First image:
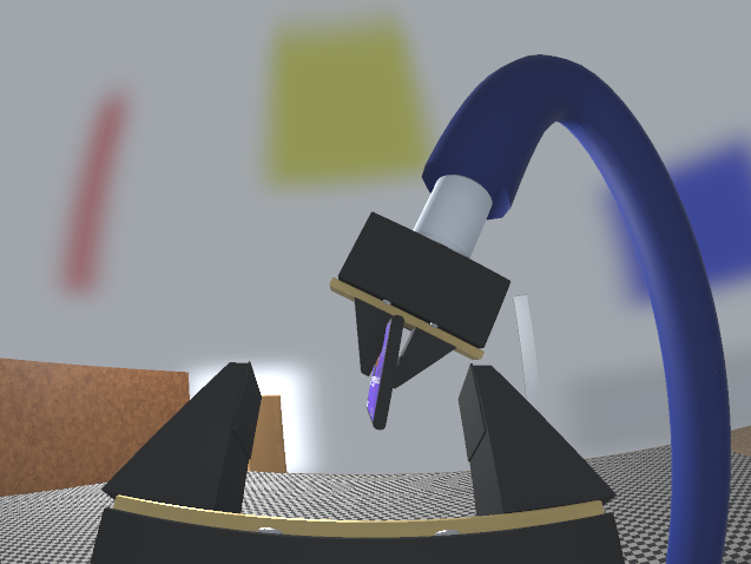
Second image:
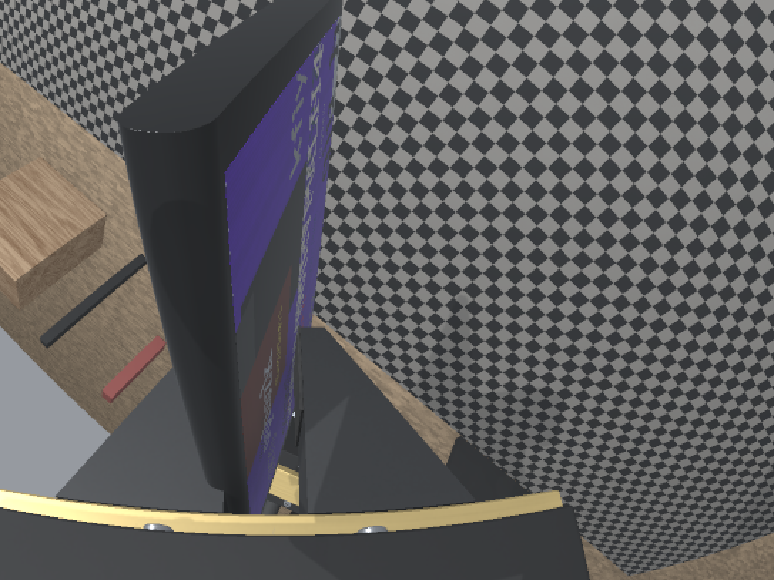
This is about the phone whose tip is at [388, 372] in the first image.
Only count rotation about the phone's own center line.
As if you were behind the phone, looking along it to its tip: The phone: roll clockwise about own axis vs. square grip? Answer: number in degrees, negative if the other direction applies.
15.8
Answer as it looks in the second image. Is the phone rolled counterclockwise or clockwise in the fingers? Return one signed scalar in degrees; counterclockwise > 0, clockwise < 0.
-15.8
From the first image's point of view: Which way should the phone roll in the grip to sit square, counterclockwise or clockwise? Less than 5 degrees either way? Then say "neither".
clockwise
